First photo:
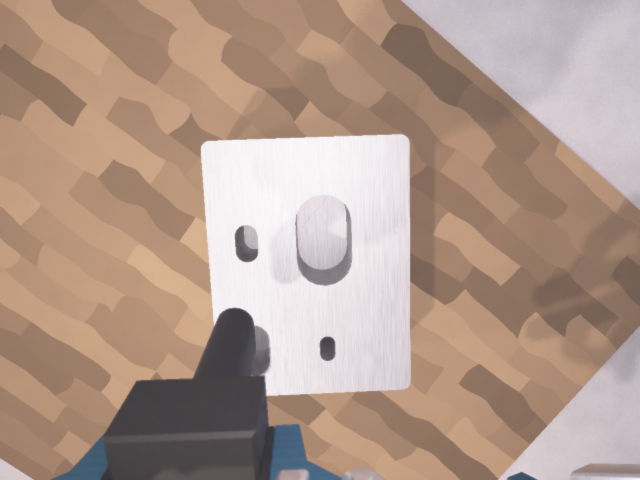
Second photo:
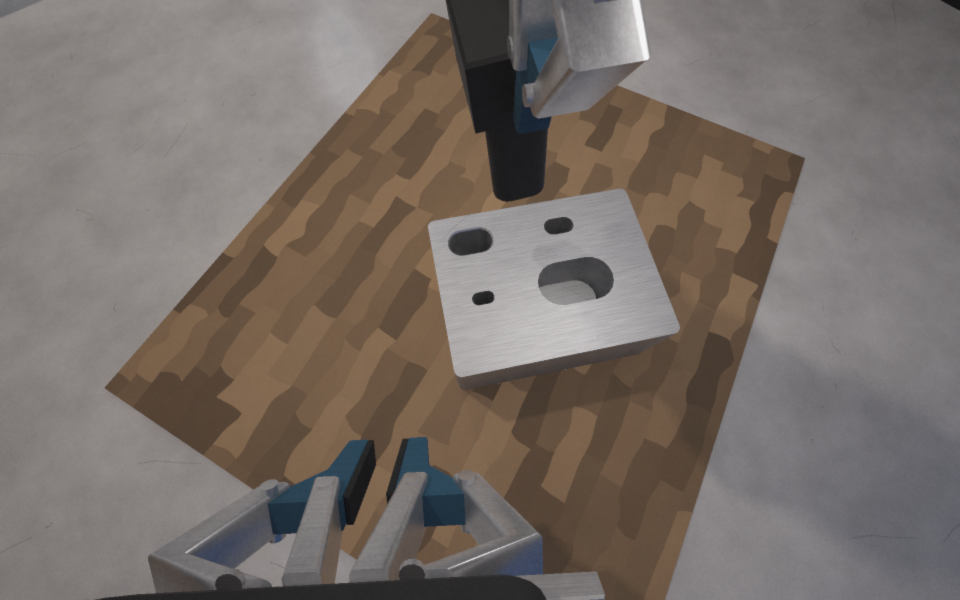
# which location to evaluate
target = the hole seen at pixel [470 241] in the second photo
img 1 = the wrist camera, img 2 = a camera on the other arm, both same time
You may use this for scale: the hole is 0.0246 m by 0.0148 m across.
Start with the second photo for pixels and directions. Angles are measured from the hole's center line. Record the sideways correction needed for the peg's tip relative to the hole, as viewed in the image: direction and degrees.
Left, 6.6°
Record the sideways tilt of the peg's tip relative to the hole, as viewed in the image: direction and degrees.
Right, 6.6°
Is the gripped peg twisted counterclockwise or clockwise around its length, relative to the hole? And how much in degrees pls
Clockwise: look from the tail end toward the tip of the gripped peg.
0.0°
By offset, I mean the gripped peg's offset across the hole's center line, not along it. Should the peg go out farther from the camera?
No
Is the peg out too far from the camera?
Yes
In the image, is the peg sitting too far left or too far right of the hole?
Right
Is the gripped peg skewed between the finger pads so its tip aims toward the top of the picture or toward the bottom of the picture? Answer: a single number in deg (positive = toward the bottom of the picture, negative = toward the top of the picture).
0.7
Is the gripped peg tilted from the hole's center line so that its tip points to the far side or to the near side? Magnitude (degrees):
Far side, 1.1°
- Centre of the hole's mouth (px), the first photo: [253, 351]
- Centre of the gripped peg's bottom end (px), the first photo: [236, 336]
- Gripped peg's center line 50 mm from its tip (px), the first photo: [211, 418]
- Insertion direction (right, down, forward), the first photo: [-0.03, -0.18, 0.98]
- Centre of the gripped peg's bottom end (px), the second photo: [518, 186]
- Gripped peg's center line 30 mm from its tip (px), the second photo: [516, 139]
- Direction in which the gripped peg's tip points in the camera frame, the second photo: [0.11, 0.33, 0.94]
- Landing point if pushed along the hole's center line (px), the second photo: [511, 233]
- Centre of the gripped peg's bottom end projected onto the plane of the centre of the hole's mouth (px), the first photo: [249, 303]
